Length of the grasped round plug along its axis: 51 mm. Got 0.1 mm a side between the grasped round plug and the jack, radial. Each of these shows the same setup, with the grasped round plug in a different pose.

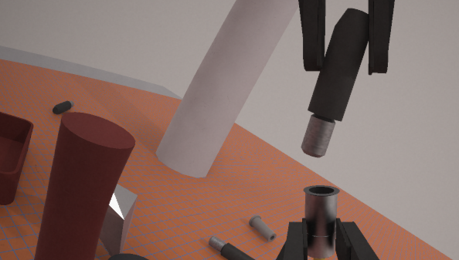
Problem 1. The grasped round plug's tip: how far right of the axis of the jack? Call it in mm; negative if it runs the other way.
-3.7
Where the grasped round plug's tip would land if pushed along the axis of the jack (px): [311, 189]

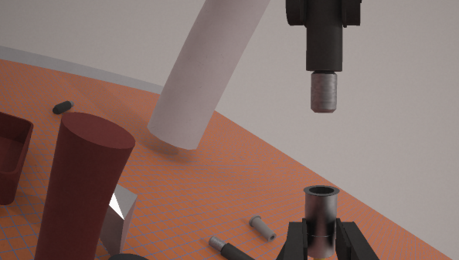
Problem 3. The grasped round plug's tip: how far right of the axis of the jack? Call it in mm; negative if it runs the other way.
0.0
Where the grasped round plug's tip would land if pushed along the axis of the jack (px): [321, 190]

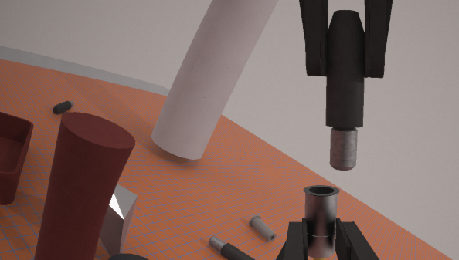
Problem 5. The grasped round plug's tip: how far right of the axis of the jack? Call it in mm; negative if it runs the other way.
6.9
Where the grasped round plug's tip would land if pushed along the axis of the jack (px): [341, 195]
